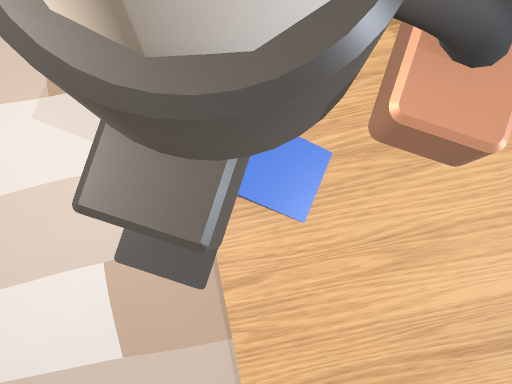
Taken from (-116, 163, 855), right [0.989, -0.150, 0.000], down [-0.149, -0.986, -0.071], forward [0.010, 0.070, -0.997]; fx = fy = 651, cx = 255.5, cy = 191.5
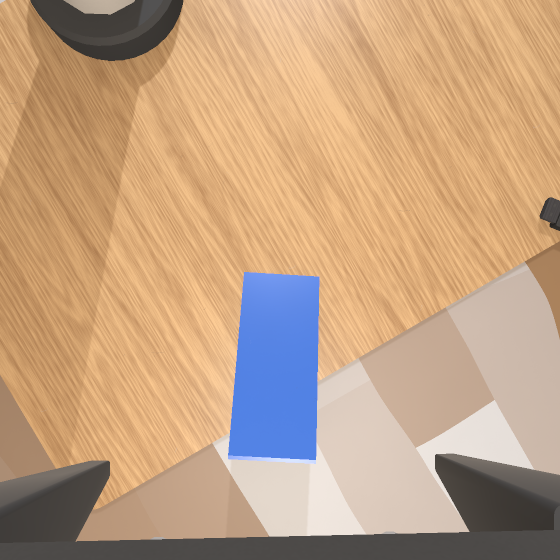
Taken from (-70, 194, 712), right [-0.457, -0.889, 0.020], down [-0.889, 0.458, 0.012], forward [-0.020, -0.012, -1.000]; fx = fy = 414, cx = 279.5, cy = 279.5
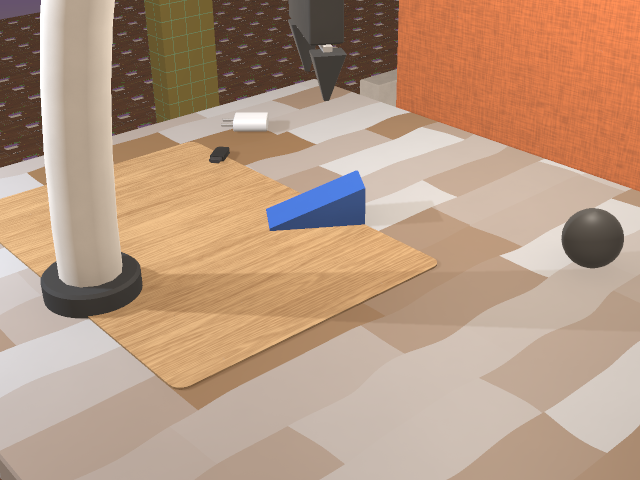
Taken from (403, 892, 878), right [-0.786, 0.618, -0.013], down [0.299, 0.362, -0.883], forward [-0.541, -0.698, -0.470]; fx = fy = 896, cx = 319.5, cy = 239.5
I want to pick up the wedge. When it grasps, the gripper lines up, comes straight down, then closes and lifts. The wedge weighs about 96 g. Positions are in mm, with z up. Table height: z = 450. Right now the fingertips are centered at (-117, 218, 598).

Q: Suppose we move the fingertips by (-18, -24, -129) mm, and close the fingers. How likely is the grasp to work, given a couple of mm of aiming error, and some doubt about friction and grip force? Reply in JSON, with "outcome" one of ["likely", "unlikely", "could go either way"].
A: {"outcome": "unlikely"}
